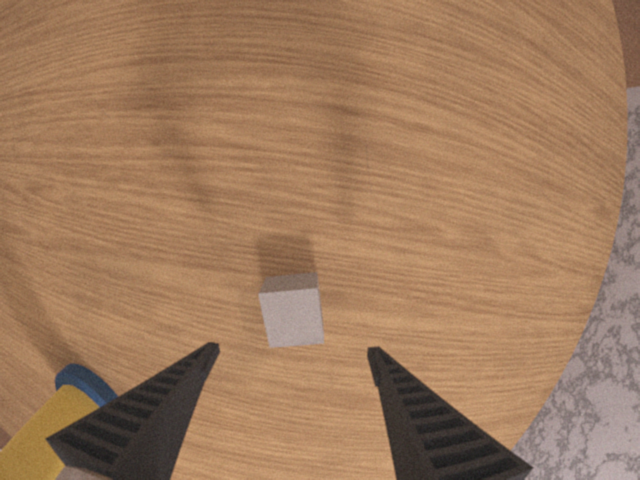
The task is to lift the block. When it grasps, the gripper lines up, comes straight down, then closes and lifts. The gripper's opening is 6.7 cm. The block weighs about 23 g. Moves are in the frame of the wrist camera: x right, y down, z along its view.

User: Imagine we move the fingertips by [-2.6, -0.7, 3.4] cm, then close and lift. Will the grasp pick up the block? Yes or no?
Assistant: No

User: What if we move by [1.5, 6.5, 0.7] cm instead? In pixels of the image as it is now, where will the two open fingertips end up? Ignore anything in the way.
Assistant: [263, 448] and [384, 446]
